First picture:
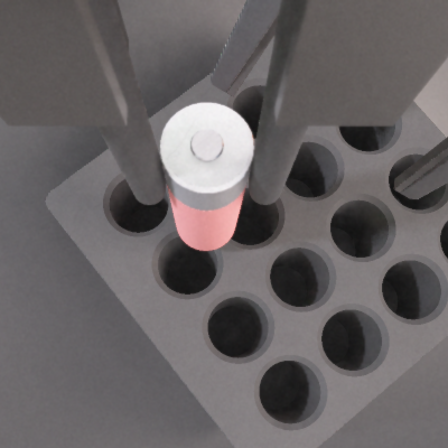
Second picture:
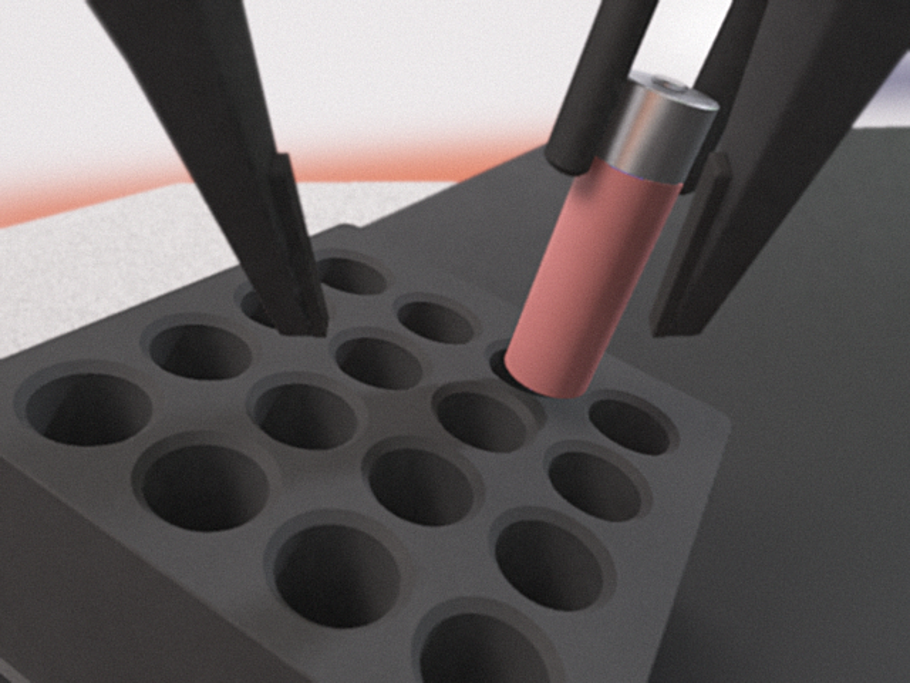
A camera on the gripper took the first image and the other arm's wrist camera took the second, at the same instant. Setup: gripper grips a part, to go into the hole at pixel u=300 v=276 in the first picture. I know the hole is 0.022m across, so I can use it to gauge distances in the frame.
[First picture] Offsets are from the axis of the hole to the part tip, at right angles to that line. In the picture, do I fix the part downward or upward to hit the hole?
Fix it downward in the picture.

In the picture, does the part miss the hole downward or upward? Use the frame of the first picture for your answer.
It misses upward in the picture.

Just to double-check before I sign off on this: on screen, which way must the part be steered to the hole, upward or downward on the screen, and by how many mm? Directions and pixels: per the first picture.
Downward, 18.1 mm

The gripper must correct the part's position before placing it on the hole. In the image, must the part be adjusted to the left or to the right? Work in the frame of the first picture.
To the right

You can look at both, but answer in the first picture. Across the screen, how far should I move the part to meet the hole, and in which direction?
34.6 mm to the right

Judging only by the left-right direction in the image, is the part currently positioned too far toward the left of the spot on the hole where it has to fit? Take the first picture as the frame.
Yes
